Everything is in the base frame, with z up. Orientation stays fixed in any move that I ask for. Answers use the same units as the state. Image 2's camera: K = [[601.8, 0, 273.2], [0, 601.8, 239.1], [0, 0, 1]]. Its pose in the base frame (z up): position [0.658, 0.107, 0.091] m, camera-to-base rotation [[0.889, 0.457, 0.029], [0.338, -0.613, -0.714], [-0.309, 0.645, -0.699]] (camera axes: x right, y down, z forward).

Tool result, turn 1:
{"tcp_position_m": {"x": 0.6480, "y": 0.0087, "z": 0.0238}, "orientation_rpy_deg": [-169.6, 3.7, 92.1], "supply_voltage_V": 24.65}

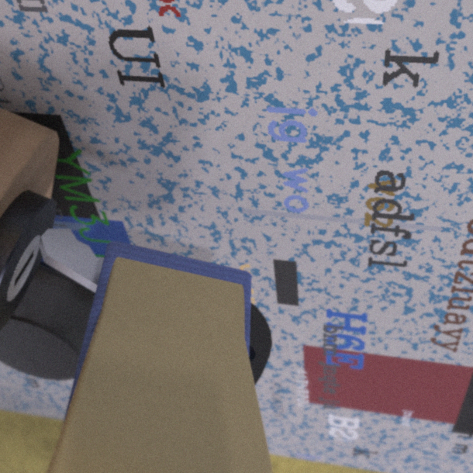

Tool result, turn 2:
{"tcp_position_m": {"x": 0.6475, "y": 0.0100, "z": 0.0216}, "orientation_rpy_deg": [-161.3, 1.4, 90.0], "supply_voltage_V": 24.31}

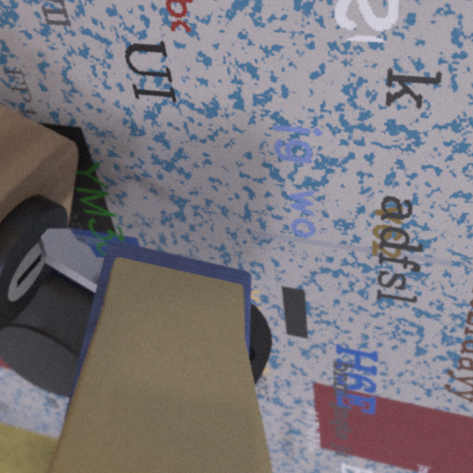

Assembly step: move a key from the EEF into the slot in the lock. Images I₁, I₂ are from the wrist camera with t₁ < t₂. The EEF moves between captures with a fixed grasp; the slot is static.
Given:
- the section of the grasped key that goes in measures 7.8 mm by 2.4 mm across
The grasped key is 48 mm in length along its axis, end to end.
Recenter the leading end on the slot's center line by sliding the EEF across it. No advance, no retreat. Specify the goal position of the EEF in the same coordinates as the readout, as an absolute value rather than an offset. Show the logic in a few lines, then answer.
Now at {"x": 0.6475, "y": 0.0100, "z": 0.0216}
Move by {"x": 0.0000, "y": -0.0116, "z": 0.0006}
x: 0.6475 + 0.0000 = 0.6475
y: 0.0100 - 0.0116 = -0.0016
z: 0.0216 + 0.0006 = 0.0222
=> {"x": 0.6475, "y": -0.0016, "z": 0.0222}
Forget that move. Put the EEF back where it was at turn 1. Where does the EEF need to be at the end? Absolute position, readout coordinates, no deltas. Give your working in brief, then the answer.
Now at {"x": 0.6475, "y": 0.0100, "z": 0.0216}
Move by {"x": 0.0005, "y": -0.0013, "z": 0.0022}
x: 0.6475 + 0.0005 = 0.6480
y: 0.0100 - 0.0013 = 0.0087
z: 0.0216 + 0.0022 = 0.0238
=> {"x": 0.6480, "y": 0.0087, "z": 0.0238}
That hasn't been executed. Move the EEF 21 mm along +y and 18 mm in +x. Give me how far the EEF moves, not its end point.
{"x": 0.0180, "y": 0.0210, "z": 0.0000}
